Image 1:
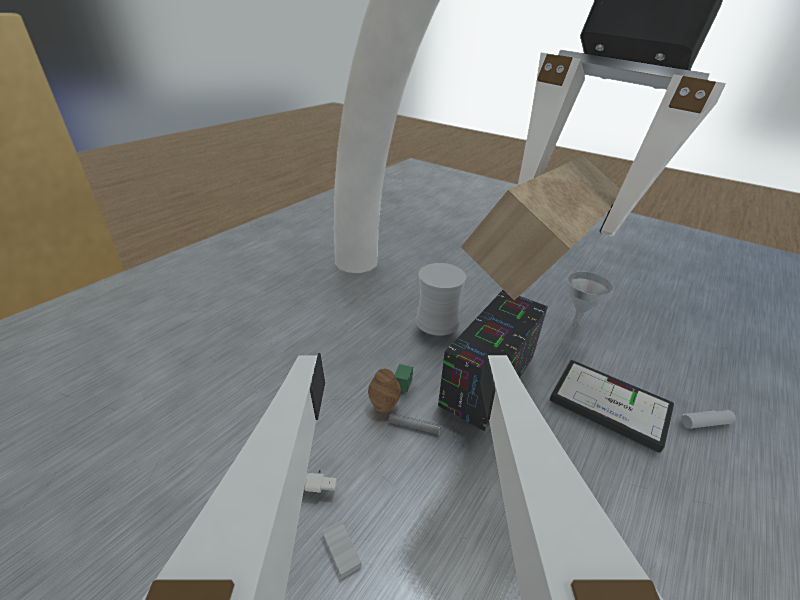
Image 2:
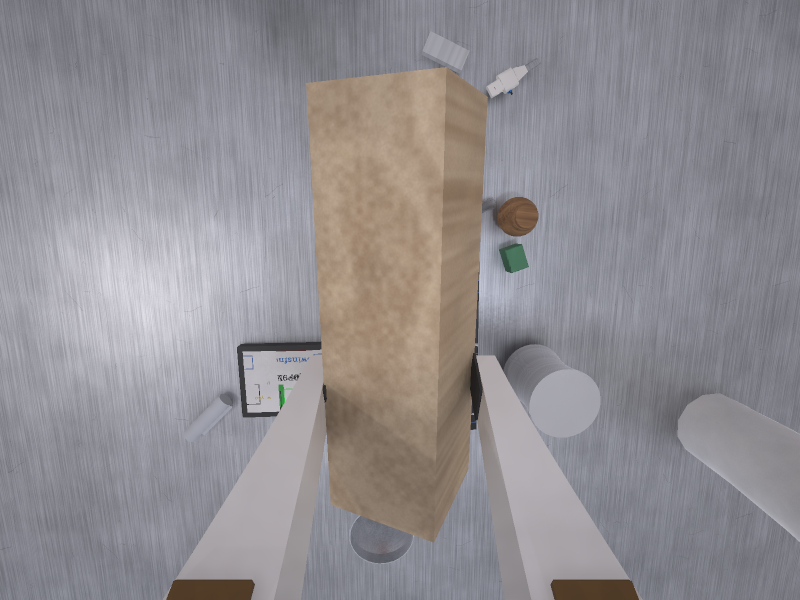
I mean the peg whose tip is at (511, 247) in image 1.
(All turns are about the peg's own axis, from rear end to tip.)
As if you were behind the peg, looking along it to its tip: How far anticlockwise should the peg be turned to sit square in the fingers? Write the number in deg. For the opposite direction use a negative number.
-24.7

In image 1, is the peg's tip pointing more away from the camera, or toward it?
toward

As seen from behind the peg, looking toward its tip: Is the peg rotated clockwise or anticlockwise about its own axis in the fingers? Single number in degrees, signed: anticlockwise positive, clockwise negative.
+24.7
